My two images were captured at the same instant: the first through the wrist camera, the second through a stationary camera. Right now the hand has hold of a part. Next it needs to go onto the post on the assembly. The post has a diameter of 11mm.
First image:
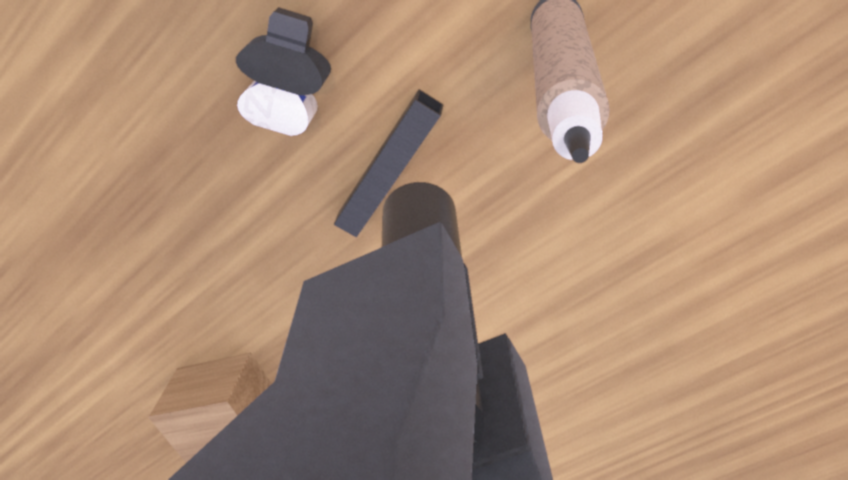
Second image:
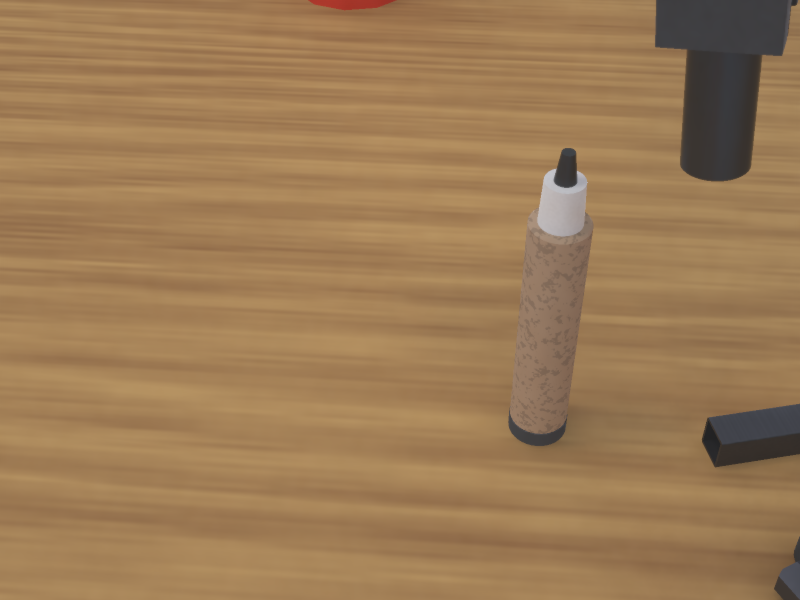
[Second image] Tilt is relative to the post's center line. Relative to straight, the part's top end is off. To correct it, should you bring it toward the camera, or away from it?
toward
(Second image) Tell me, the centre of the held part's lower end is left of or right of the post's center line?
right
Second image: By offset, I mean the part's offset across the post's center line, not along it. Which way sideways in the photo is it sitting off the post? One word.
right
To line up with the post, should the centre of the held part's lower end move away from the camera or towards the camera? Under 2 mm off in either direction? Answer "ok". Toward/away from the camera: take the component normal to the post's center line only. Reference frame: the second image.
away
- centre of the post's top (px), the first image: (580, 155)
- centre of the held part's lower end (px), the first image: (419, 212)
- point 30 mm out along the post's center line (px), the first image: (595, 242)
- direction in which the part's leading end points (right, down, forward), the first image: [-0.04, -0.58, 0.81]
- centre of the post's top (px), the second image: (568, 152)
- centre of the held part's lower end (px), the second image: (715, 164)
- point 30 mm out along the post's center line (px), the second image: (582, 32)
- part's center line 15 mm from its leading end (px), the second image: (720, 100)
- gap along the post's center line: 7.6 mm
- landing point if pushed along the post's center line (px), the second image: (708, 193)
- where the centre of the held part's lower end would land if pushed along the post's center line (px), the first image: (423, 193)
